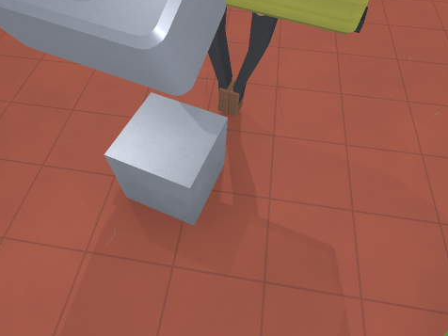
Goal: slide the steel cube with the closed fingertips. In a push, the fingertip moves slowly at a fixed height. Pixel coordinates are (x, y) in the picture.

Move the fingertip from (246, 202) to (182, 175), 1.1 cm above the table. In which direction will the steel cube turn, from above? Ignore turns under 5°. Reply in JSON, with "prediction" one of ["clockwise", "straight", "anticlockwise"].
{"prediction": "straight"}
